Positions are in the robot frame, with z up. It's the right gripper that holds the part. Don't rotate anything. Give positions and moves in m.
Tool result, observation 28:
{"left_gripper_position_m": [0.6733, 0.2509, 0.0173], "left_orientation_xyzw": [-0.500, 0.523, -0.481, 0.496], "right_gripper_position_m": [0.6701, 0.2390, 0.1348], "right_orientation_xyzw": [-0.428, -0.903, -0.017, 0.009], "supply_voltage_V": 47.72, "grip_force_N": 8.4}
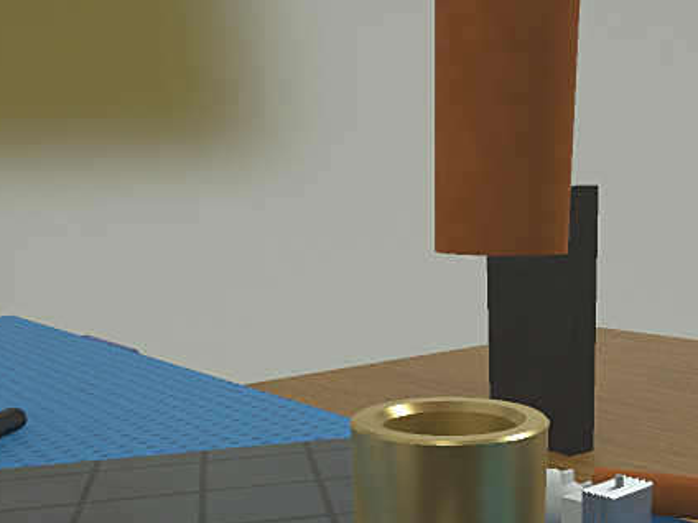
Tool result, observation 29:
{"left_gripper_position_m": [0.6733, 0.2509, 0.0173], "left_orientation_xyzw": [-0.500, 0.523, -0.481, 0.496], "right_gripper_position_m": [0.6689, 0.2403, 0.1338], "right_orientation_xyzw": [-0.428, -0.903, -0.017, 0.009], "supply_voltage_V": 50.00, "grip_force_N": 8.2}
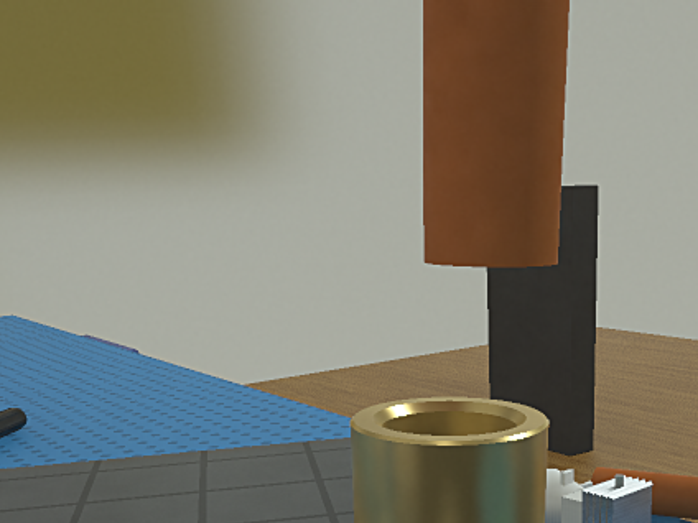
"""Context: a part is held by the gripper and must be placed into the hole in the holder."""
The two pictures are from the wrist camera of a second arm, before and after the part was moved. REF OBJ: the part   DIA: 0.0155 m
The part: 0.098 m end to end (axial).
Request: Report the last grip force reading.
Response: 8.2 N
